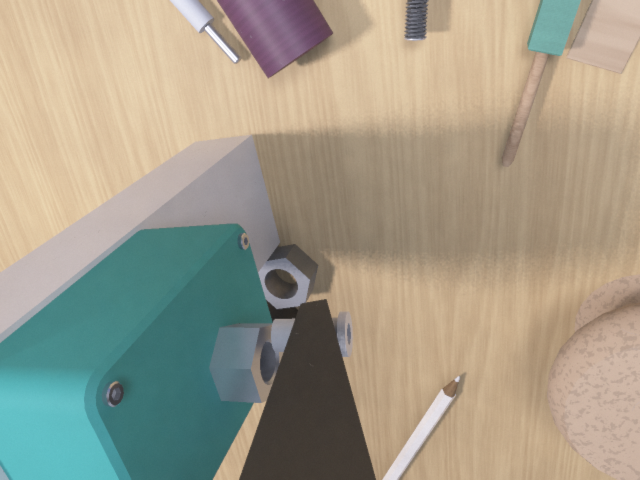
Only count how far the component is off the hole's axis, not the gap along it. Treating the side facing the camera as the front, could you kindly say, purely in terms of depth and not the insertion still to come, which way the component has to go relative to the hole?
Toward the back
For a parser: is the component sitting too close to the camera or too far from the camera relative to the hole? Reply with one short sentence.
It is too close to the camera.
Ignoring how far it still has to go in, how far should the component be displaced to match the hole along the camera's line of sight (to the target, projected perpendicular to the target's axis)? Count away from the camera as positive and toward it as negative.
+1.6 mm
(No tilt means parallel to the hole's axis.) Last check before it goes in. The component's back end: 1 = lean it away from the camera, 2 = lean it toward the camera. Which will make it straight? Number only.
2
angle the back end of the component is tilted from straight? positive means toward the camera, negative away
-7.5°
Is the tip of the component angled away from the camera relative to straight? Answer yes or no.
no
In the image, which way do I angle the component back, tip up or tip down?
Tip up
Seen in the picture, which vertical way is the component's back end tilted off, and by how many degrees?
Up, 1.9°
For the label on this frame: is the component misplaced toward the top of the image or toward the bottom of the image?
Top
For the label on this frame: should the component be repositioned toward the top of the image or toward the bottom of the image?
Bottom
